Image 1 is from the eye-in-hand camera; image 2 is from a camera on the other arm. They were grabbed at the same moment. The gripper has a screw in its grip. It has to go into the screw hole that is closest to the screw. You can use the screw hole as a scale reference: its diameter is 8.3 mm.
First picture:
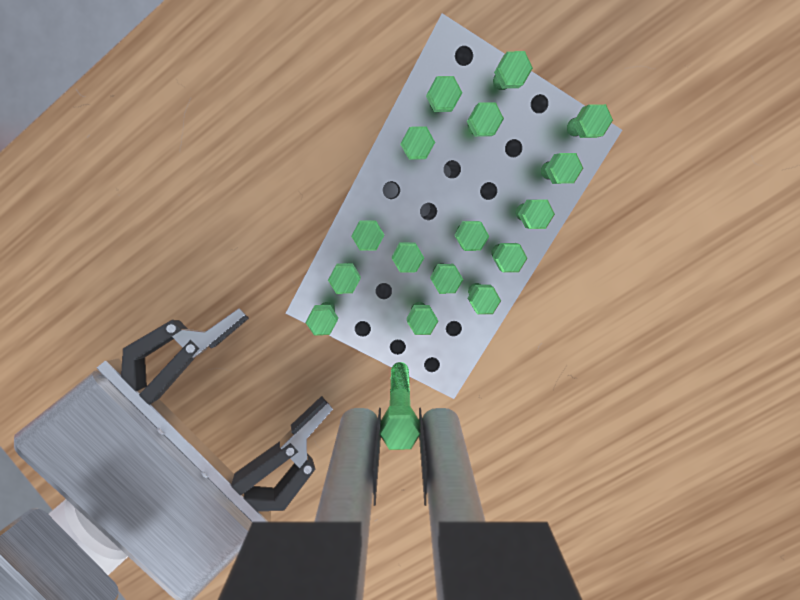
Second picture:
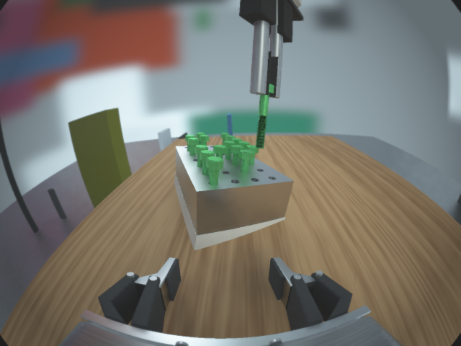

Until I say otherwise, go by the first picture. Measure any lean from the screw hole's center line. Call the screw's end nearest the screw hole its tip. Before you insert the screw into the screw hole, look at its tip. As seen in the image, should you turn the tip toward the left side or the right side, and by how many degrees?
The left side, 2 degrees
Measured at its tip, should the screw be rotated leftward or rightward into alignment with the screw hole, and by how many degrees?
Leftward, 2°
